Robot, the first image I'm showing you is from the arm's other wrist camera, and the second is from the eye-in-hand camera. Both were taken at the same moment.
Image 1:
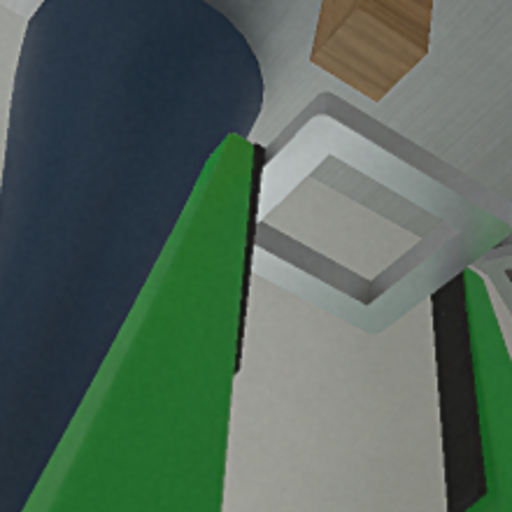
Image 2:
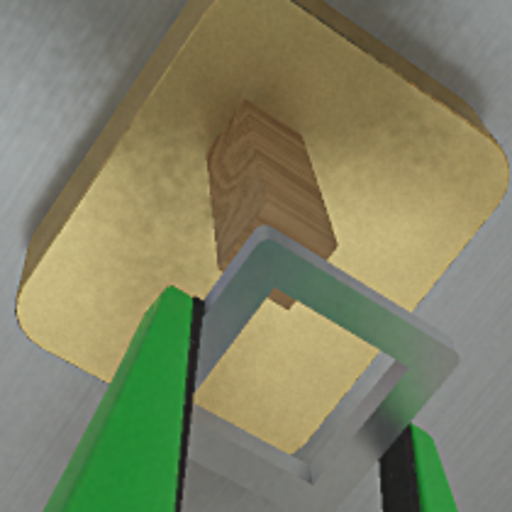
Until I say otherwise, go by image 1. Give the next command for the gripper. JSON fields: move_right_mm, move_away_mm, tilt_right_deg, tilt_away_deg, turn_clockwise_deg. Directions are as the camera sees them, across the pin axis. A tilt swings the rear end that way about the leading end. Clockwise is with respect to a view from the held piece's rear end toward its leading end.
{"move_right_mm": -1.2, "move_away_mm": 1.0, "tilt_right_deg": 0, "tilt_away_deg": 0, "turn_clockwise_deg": 0}

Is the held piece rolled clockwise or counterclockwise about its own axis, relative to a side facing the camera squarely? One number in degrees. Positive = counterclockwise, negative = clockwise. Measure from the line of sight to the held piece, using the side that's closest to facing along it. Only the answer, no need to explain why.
-30
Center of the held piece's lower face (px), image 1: (353, 209)
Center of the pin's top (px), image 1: (368, 57)
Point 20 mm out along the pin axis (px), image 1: (353, 150)
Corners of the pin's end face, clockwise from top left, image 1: (358, 8), (427, 53), (377, 102), (309, 60)
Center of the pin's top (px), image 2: (278, 257)
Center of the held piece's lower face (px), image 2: (291, 372)
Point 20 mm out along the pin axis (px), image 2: (292, 321)
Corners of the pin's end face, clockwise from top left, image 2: (267, 201), (338, 245), (288, 310), (218, 269)
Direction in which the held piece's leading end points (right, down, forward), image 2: [-0.10, -0.44, 0.89]
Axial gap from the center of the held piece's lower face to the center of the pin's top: 31.6 mm
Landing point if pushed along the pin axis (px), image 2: (269, 263)
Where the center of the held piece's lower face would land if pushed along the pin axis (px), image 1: (376, 53)
